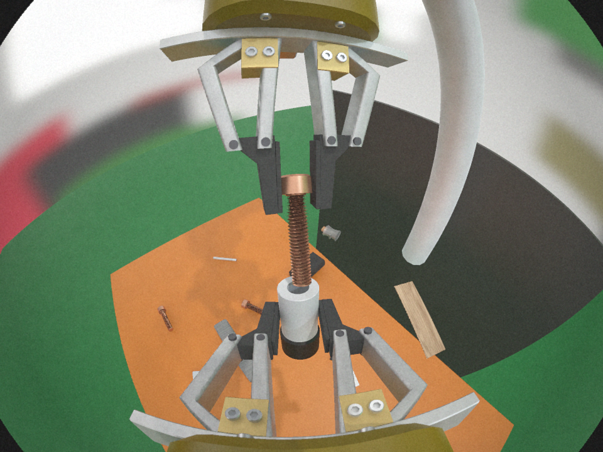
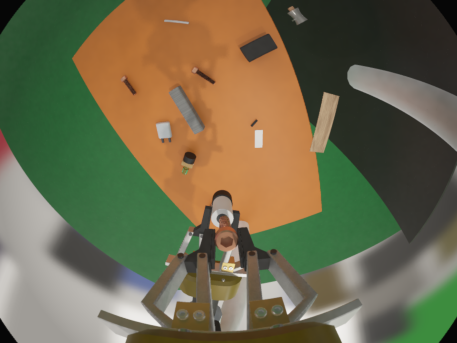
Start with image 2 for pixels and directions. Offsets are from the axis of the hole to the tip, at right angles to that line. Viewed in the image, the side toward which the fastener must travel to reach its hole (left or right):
Left
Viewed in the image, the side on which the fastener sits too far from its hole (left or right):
Right
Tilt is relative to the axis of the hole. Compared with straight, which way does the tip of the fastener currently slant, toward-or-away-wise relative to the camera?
Away from the camera
